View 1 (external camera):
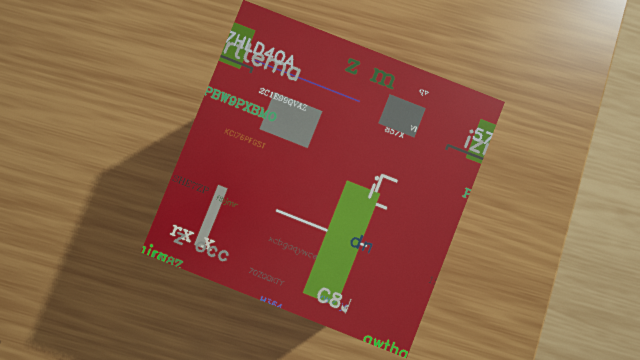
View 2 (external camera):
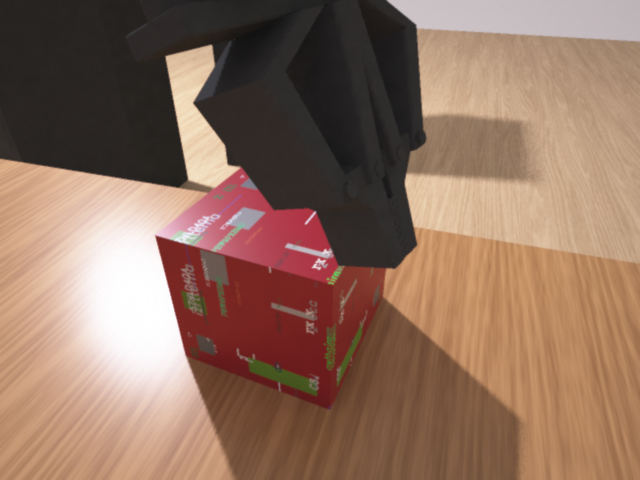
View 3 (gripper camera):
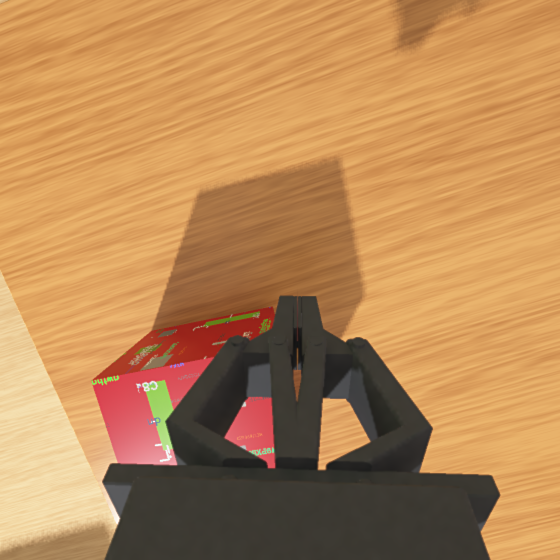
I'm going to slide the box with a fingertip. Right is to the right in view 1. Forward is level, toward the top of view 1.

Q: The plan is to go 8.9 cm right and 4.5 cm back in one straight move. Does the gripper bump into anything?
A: No.
